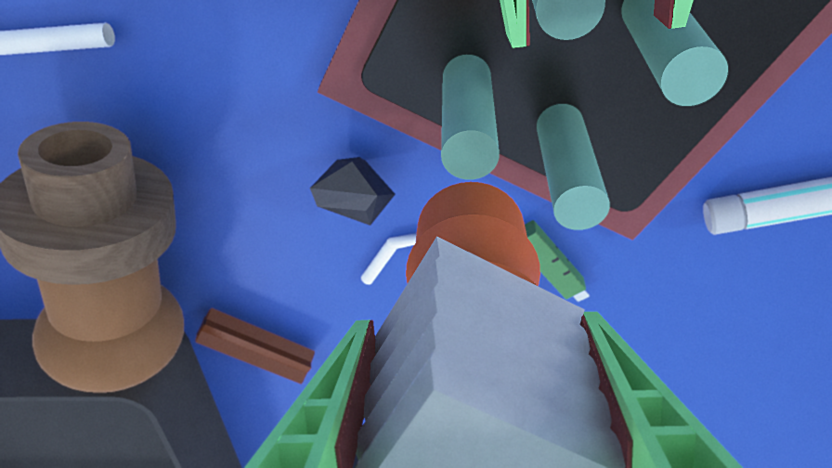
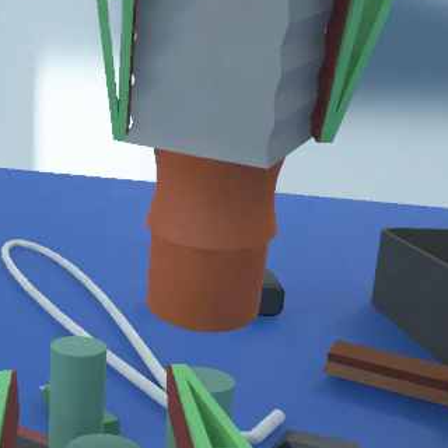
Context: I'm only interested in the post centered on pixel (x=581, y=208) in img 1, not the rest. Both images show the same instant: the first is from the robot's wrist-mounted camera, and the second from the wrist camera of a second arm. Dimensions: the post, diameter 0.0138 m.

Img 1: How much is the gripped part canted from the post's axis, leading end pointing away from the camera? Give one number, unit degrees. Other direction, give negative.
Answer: +12
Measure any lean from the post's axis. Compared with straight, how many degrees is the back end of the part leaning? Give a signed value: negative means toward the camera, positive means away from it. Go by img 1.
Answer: -12°
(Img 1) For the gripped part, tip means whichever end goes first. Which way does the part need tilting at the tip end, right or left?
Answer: Right
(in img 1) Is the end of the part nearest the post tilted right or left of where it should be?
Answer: left
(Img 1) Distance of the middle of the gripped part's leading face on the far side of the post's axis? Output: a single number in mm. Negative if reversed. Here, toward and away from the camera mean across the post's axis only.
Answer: -8.6
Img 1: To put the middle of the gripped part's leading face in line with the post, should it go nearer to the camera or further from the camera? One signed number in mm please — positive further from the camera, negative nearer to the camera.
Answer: +8.6
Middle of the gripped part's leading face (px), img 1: (470, 230)
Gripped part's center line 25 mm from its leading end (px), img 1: (473, 286)
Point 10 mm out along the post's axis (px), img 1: (588, 233)
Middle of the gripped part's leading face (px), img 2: (201, 304)
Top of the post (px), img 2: (78, 345)
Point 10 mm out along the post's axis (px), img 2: (79, 306)
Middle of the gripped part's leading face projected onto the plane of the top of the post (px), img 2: (197, 358)
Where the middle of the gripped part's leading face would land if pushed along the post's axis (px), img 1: (469, 197)
